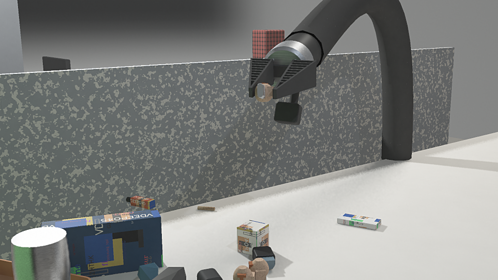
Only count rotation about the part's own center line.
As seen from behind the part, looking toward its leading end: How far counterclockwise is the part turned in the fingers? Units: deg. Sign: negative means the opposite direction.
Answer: -7.5
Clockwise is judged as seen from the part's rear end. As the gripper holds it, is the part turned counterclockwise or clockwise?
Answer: clockwise
